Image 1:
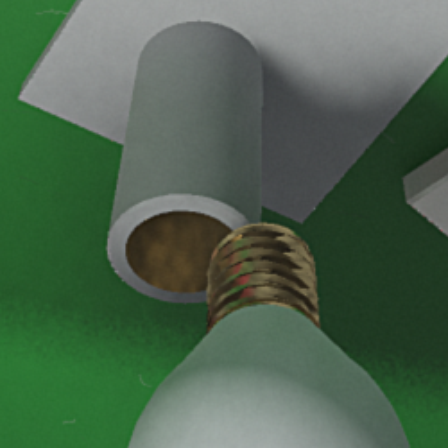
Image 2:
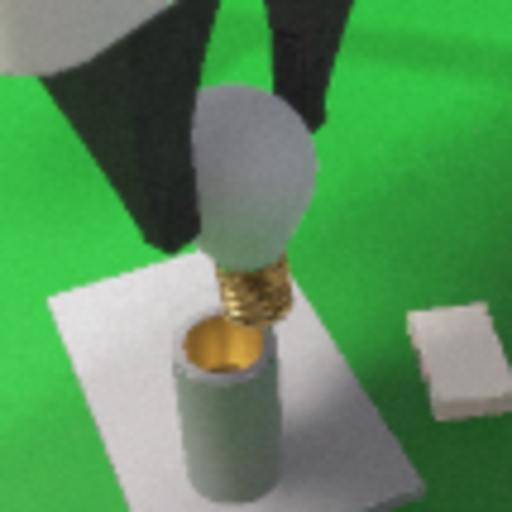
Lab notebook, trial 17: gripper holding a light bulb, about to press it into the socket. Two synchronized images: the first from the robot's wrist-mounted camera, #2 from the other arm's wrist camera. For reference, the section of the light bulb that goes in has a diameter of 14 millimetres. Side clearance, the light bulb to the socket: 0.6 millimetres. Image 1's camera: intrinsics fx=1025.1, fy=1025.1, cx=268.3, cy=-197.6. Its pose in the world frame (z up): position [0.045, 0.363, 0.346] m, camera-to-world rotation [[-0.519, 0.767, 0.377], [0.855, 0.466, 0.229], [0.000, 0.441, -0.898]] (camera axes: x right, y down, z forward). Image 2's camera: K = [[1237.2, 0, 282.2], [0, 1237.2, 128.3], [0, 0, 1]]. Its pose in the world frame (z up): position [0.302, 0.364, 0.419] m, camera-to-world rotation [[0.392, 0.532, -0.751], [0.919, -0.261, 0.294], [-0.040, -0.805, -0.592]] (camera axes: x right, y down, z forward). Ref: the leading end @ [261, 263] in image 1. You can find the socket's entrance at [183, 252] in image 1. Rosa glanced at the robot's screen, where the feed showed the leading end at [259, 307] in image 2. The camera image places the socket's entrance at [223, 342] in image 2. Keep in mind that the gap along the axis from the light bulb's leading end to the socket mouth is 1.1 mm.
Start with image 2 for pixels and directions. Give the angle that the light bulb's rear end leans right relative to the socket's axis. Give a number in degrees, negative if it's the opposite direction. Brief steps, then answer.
Leading end at [259, 307]
30 mm back along its center line: [234, 175]
If it were straight, that would be at [250, 185]
The difference has a component of 14.8 px left
At about 5.66 px/mm, that's 14.8 / 5.66 = 2.6 mm
Its rear end leans asin(2.6 / 30) = 5° that way, so its leading end points right
So: -5
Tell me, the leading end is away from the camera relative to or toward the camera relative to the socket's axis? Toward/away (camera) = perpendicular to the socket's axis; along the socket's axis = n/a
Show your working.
Image 2: leading end at [259, 307], socket at [223, 342]
Image 1: leading end at [261, 263], socket at [183, 252]
Let g be the gap along the axis, d the offset away from image 2's camera, and s the offset to the right in image 2
s ≈ 7.2 mm
In image 2 it looks 5.8 mm out along the axis: 0.7 g + 0.72 d - 0.02 s = 5.8
In image 1 it looks 0.7 mm out along the axis: 0.77 g - 0.46 d + 0.44 s = 0.7
Solving: g = 1.1 mm, d = 7.2 mm
So: away
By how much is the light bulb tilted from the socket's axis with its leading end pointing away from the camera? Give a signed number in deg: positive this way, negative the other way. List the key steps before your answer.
Leading end at [259, 307]
30 mm back along its center line: [234, 175]
If it were straight, that would be at [250, 185]
The difference has a component of 12.2 px away from the camera
At about 3.53 px/mm, that's 12.2 / 3.53 = 3.5 mm
Its rear end leans asin(3.5 / 30) = 7° that way, so its leading end points toward the camera
So: -7
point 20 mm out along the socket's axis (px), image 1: [170, 401]
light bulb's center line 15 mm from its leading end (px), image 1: [264, 359]
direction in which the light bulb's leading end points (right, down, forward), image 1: [-0.03, -0.31, 0.95]
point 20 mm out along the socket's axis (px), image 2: [215, 262]
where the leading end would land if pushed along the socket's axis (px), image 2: [259, 311]
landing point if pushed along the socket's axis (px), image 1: [261, 257]
